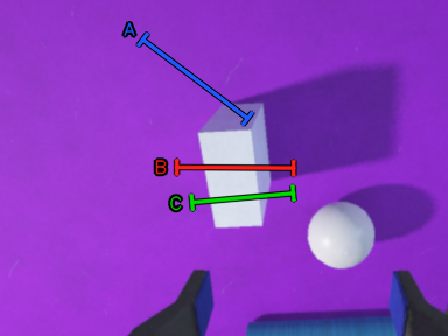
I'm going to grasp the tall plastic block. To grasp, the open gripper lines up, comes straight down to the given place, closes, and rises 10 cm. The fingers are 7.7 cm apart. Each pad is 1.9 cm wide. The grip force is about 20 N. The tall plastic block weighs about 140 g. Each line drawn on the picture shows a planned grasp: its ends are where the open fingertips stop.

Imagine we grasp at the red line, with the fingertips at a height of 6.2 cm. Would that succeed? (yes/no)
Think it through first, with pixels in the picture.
Open fingertips: (176, 167) and (293, 168)
Way in: clear.
The fingers overlap it by 1.4 cm from their tips.
Width at the pads: 3.2 cm
Once gripped, the pads press on it head-on.
Weight: about 140 g
Center of mass: (240, 161), 0.4 cm horizontally from the middle of where it's gripped
The pads can hold that.
Answer: yes
